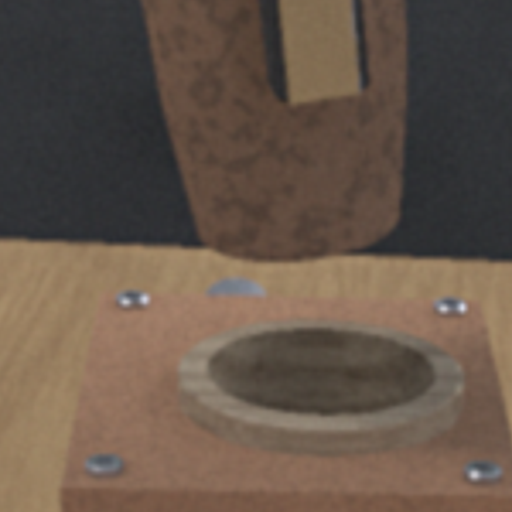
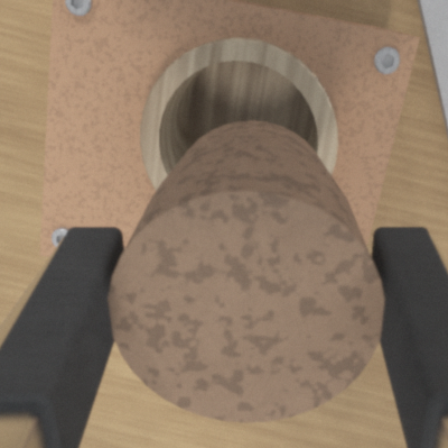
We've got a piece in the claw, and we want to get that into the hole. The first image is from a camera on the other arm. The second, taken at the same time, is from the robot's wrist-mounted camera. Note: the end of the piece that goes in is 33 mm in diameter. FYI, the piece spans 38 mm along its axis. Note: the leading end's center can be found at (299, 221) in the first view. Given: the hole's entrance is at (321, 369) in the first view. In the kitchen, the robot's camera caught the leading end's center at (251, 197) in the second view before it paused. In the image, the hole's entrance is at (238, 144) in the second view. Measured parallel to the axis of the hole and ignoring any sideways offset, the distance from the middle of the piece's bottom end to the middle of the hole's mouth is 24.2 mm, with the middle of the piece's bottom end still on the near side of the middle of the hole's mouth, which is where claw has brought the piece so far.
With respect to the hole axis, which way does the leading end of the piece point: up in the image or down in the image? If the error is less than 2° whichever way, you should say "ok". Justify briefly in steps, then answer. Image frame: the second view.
Leading end at (251, 197)
30 mm back along its center line: (248, 285)
If it were straight, that would be at (237, 258)
The difference has a component of 27.9 px down in the image
At about 6.8 px/mm, that's 27.9 / 6.8 = 4.1 mm
Its tail end leans asin(4.1 / 30) = 8° that way, so its leading end points up in the image
Answer: up

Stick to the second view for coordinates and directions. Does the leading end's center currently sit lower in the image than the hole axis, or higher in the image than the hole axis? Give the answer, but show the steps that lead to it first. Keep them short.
Leading end at (251, 197), hole at (238, 144)
Gap along the axis ≈ 24.2 mm
Pushed straight in, it lands at (258, 166)
Its miss has a component of 22.1 px down in the image
Scale that way ≈ 4.72 px/mm
Offset = 22.1 / 4.72 = 4.7 mm
Answer: lower

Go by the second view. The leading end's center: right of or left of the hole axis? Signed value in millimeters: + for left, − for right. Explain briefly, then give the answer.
Leading end at (251, 197), hole at (238, 144)
Gap along the axis ≈ 24.2 mm
Pushed straight in, it lands at (258, 166)
Its miss has a component of 20.5 px right
Scale that way ≈ 4.74 px/mm
Offset = 20.5 / 4.74 = 4.3 mm
Answer: -4.3

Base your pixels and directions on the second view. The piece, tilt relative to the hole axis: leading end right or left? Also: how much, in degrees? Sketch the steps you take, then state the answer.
Leading end at (251, 197)
30 mm back along its center line: (248, 285)
If it were straight, that would be at (237, 258)
The difference has a component of 9.7 px right
At about 7.31 px/mm, that's 9.7 / 7.31 = 1.3 mm
Its tail end leans asin(1.3 / 30) = 2° that way, so its leading end points left
Answer: 2° left
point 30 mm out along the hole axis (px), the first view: (327, 171)
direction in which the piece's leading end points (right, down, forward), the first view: [0.09, 0.86, 0.50]
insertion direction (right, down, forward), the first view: [-0.04, 0.90, 0.44]
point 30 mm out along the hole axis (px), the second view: (223, 179)
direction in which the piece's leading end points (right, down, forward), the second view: [0.00, -0.50, 0.87]
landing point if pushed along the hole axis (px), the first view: (295, 382)

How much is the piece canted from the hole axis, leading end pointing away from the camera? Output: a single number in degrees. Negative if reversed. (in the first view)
4

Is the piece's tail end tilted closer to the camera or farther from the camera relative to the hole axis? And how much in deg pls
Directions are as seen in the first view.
4° closer

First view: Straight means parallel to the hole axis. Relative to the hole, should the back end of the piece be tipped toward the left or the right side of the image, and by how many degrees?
Toward the right side, 7 degrees

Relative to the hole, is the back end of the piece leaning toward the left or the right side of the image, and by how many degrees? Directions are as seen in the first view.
Toward the left side, 7 degrees

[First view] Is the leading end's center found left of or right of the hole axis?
left

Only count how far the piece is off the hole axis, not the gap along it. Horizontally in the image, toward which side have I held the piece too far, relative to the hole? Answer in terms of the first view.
The left.
